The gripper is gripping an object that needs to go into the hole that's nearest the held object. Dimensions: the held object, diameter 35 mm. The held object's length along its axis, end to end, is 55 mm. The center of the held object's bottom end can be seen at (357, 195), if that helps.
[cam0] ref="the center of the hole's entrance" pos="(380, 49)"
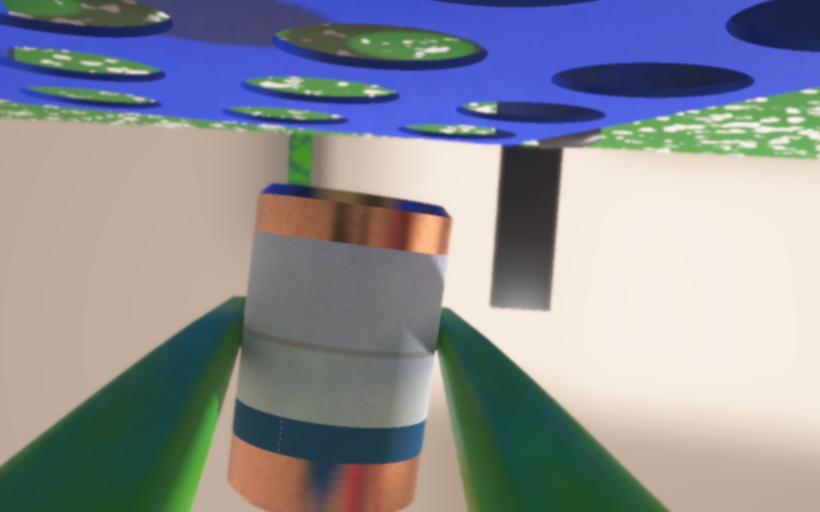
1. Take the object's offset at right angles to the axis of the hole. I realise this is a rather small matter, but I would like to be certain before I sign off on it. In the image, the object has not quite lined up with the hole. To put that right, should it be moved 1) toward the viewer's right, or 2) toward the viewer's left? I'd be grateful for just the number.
1
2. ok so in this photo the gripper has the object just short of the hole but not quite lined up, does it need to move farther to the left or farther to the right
farther to the right
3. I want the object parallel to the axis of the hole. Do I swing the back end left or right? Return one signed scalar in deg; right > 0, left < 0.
4
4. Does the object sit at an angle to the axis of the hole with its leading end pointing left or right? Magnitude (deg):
Right, 4°
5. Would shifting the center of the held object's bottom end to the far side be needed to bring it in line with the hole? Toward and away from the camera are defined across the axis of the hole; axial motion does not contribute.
No
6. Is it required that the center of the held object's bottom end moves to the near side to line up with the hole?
Yes
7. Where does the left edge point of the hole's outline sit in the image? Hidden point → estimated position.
(271, 42)
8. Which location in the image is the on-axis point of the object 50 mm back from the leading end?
(324, 465)
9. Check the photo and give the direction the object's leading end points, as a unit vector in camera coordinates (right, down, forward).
[0.13, -0.98, -0.12]
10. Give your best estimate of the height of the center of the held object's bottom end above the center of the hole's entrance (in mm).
25.0 mm
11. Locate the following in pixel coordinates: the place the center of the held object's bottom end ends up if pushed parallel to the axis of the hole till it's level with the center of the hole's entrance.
(365, 51)
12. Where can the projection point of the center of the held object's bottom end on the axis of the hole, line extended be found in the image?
(372, 196)
